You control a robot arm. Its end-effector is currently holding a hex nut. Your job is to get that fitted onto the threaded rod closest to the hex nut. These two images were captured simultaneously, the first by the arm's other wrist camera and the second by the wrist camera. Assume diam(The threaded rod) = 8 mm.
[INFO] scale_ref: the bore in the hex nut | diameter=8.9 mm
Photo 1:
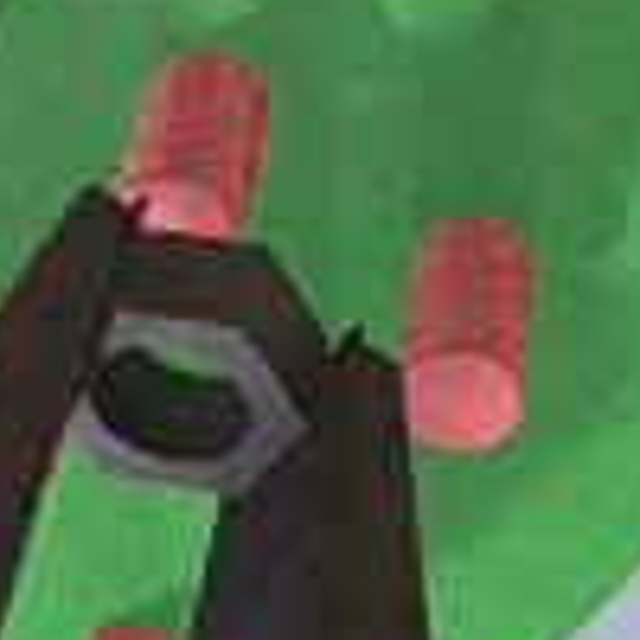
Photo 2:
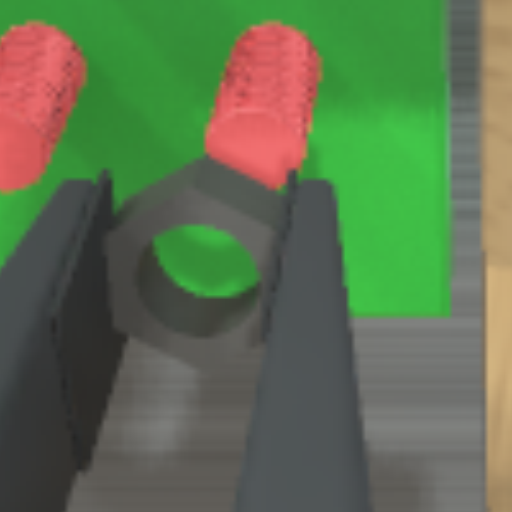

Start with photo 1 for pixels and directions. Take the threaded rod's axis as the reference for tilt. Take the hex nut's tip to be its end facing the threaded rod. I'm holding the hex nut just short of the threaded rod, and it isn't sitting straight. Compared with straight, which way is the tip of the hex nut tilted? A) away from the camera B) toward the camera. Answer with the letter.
B

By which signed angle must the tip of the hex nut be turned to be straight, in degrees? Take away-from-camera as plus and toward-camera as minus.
+9°

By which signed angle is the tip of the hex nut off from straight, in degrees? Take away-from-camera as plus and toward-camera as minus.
-9°

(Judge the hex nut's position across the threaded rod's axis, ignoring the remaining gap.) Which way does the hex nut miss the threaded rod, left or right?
right

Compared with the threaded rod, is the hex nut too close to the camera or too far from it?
Too close
